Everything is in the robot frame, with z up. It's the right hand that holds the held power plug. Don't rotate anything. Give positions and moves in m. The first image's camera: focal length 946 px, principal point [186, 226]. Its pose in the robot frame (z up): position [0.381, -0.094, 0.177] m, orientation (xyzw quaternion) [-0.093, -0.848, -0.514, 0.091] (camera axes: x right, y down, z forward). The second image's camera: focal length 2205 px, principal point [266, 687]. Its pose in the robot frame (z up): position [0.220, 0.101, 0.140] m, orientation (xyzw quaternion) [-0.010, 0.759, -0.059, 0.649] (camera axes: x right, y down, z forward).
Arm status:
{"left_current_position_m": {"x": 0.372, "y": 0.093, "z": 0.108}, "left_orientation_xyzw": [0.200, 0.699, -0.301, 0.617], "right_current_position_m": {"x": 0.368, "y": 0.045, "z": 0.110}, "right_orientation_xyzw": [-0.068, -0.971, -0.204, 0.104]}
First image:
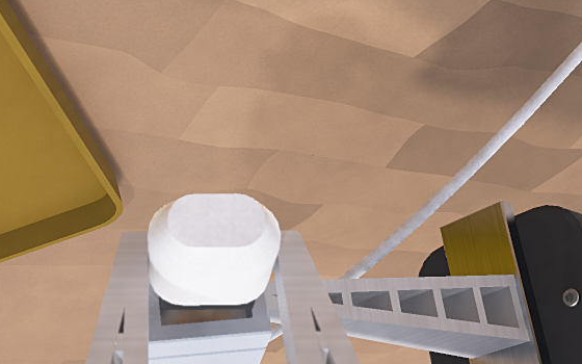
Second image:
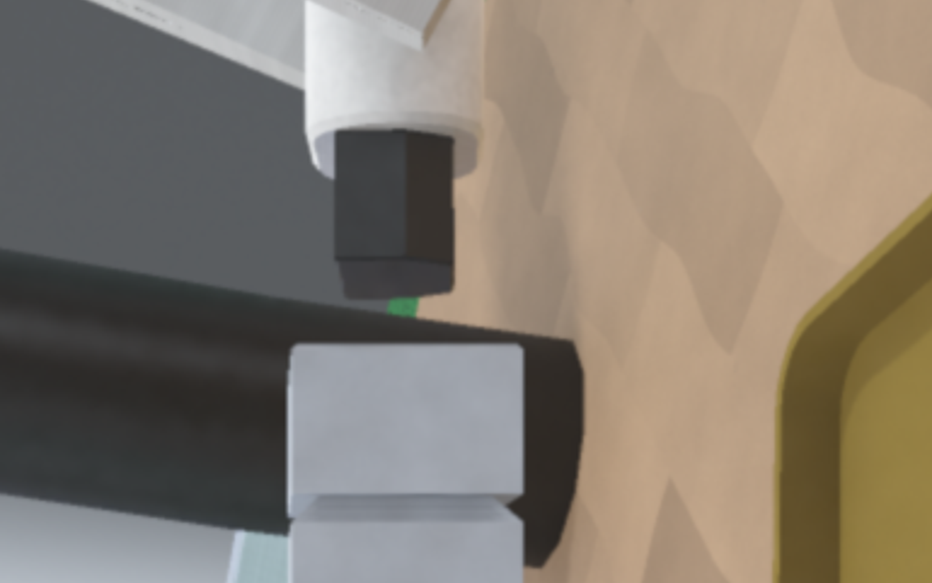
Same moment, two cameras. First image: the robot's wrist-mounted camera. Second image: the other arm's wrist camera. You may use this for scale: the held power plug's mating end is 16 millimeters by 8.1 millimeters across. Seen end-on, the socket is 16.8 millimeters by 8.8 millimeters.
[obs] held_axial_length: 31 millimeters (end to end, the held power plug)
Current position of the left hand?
{"x": 0.372, "y": 0.093, "z": 0.108}
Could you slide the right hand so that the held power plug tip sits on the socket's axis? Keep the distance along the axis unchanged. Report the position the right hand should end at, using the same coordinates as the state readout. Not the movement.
{"x": 0.368, "y": 0.045, "z": 0.110}
